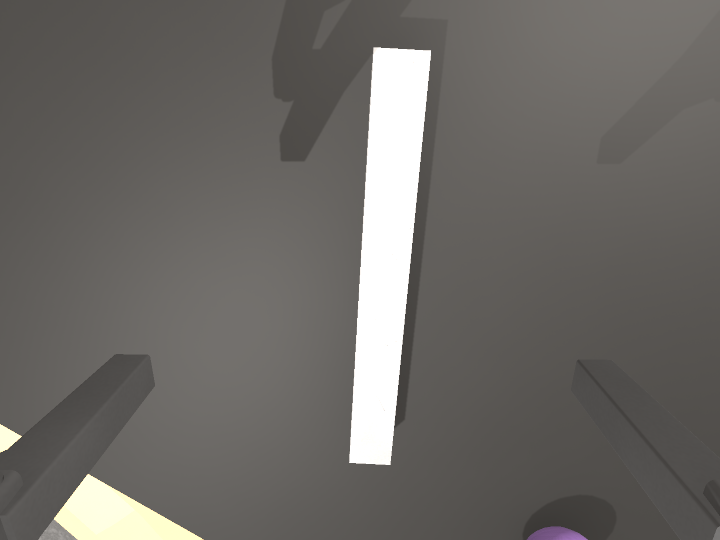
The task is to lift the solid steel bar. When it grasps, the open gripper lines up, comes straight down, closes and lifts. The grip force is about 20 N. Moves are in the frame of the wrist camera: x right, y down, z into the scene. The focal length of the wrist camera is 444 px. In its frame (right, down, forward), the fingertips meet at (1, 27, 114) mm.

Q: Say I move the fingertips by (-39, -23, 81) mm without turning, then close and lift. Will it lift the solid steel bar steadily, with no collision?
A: No.
